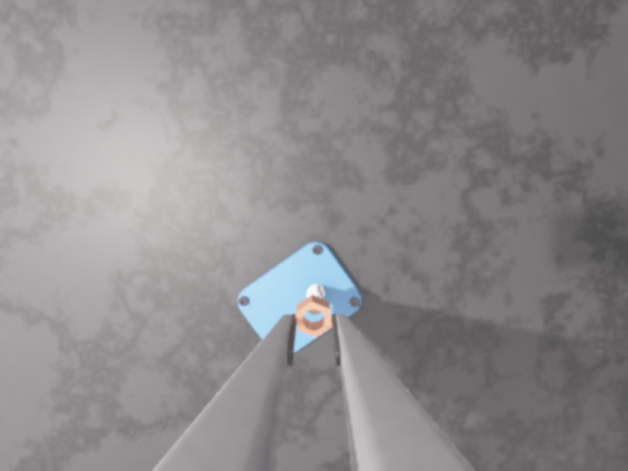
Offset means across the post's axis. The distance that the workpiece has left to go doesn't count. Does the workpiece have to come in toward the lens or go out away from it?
in
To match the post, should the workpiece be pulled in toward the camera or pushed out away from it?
Pulled in
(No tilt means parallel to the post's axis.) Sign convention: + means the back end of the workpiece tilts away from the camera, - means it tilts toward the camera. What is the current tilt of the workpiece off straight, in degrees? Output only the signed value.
+9
